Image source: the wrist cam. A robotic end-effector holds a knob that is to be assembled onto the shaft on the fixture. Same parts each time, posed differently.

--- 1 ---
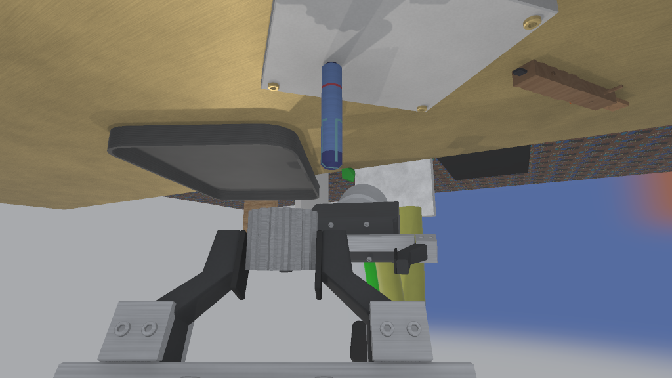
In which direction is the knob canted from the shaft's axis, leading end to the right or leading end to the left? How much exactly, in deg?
0°
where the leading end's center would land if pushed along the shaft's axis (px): (285, 167)

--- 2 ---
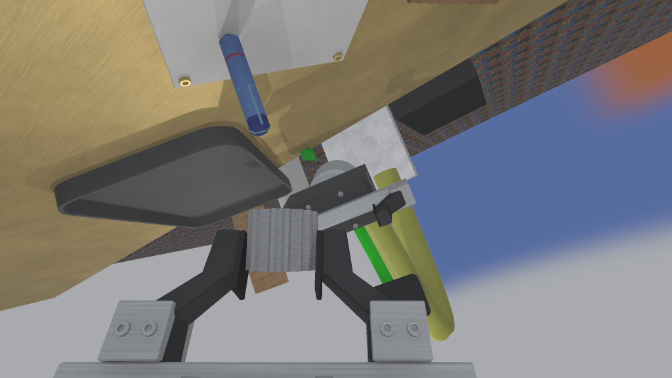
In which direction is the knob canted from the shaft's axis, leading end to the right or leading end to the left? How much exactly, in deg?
right, 20°
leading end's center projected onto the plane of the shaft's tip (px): (256, 134)

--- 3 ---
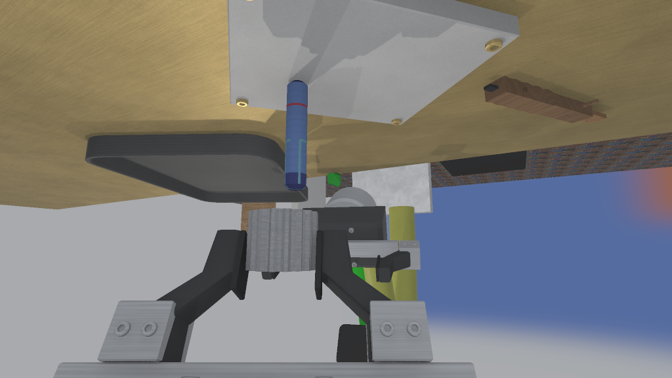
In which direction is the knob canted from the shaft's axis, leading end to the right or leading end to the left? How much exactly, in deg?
0°
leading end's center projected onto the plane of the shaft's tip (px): (284, 188)

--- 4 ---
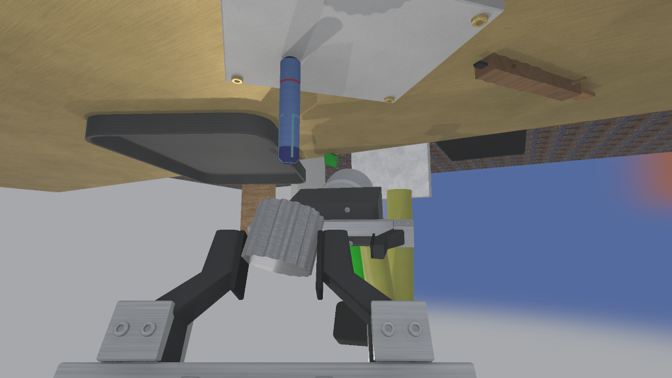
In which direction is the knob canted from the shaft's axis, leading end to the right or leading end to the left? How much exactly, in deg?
right, 14°
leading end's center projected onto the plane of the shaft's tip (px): (292, 161)

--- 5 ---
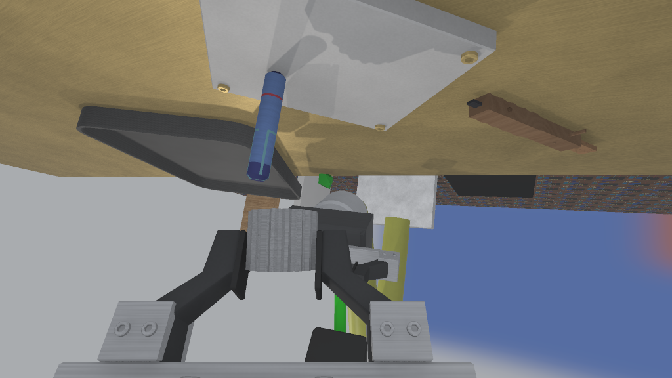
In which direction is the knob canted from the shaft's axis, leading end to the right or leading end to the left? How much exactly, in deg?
left, 7°
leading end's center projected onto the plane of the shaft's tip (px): (288, 184)

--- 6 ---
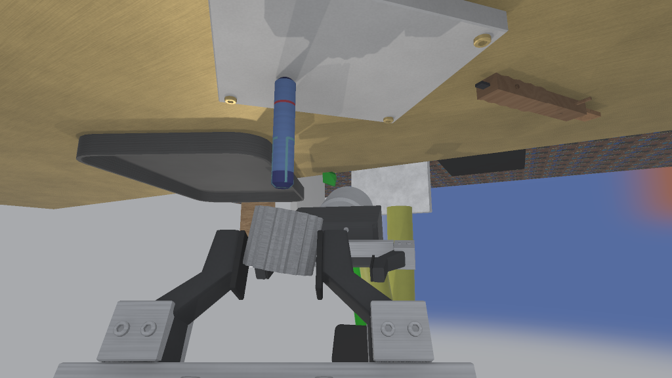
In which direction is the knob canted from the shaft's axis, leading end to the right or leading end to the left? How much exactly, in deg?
right, 10°
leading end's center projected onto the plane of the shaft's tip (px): (290, 187)

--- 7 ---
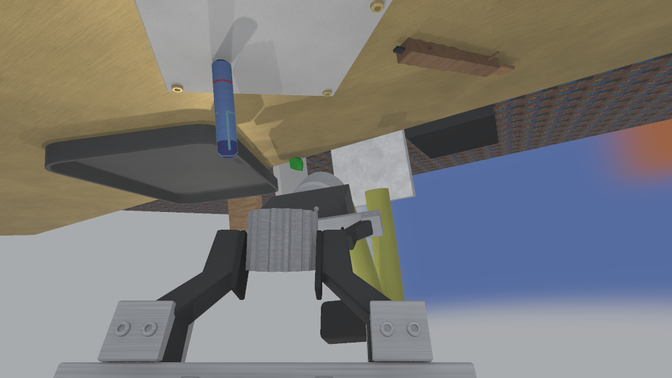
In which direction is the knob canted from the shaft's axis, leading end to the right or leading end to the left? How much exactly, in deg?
right, 7°
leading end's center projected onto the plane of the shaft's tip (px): (276, 139)

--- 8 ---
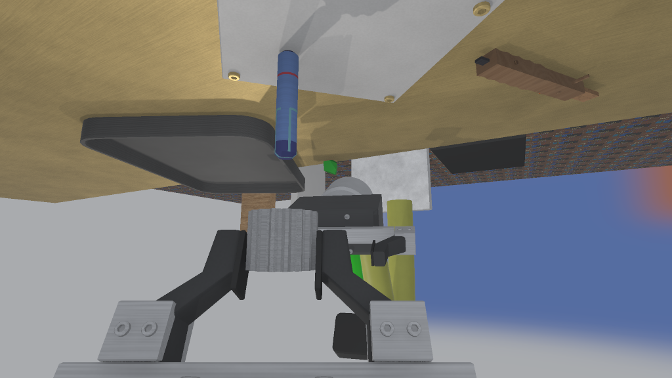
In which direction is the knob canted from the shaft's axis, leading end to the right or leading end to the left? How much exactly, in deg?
0°
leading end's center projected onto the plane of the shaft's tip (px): (285, 157)
